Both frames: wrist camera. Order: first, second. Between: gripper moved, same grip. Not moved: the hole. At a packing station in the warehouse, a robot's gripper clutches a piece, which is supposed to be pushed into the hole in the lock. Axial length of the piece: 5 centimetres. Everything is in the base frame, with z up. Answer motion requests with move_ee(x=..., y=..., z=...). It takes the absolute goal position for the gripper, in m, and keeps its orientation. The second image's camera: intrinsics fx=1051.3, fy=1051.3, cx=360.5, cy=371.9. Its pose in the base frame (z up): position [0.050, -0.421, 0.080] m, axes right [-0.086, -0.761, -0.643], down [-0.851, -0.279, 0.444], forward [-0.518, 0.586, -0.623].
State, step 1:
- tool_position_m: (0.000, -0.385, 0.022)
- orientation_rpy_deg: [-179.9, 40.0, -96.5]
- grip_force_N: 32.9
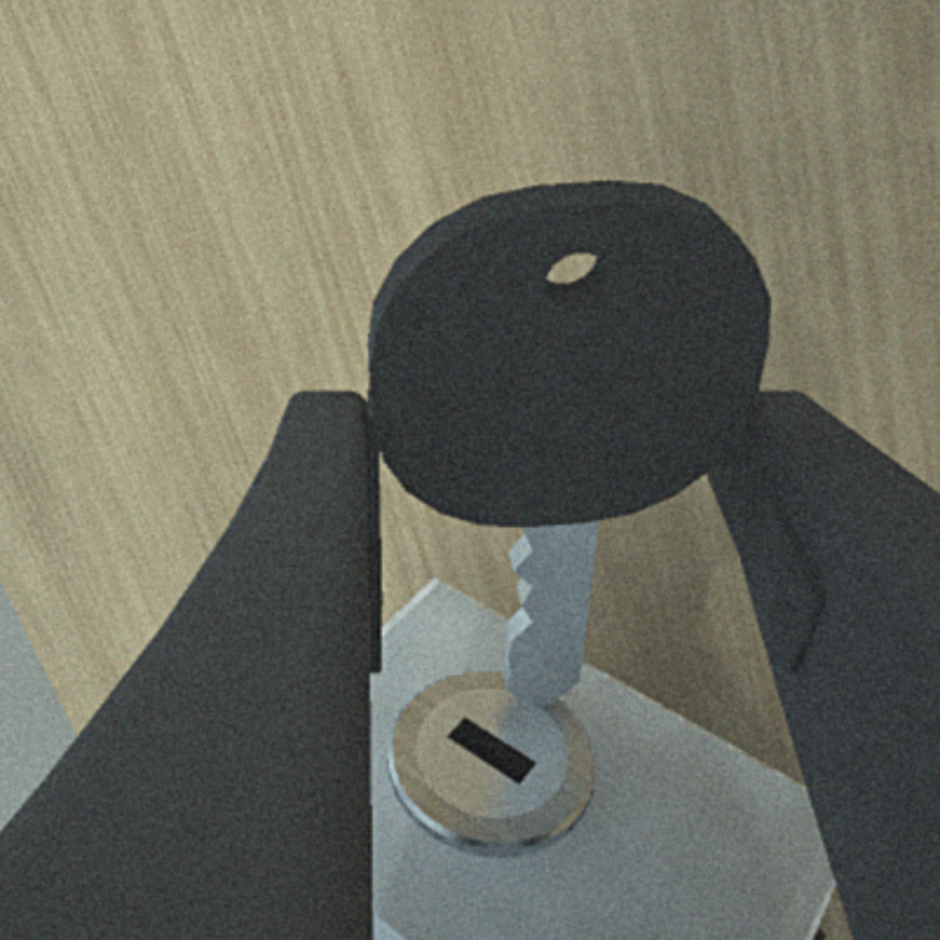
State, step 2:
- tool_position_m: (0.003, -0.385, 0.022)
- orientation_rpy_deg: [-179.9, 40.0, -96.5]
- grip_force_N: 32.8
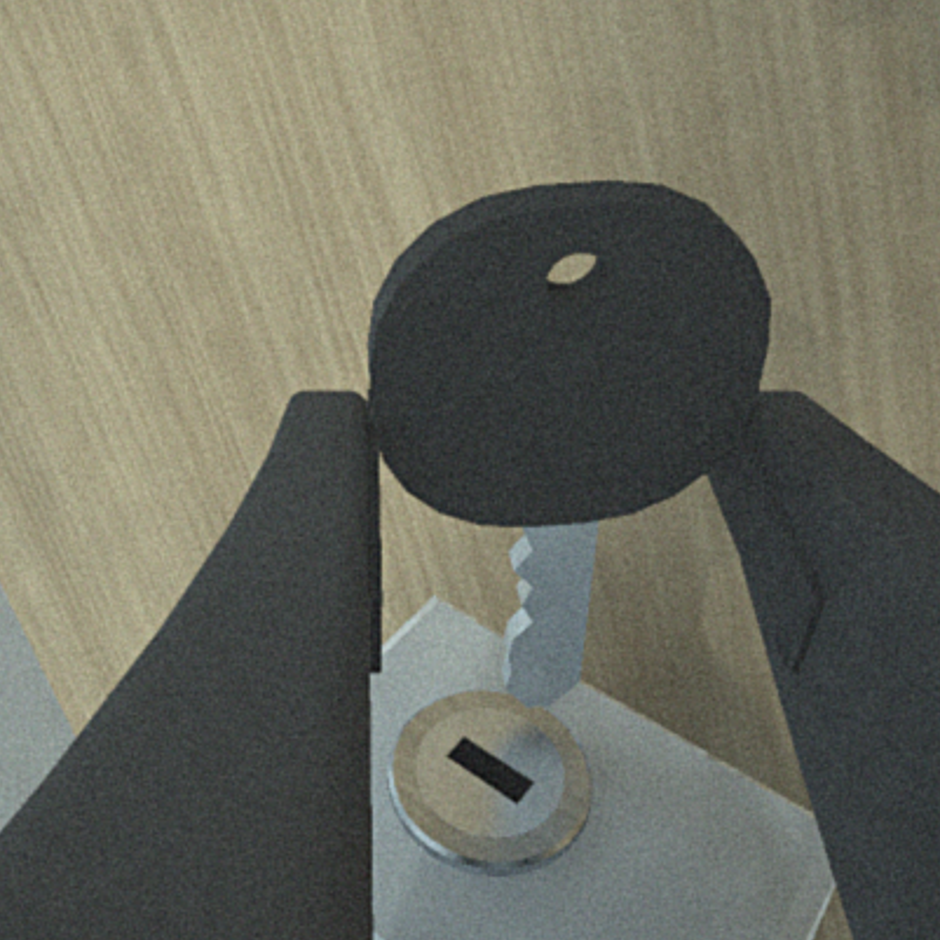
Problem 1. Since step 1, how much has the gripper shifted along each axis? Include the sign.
(0.003, 0.000, 0.000)
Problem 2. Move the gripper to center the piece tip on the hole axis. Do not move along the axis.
move_ee(x=0.003, y=-0.385, z=0.029)
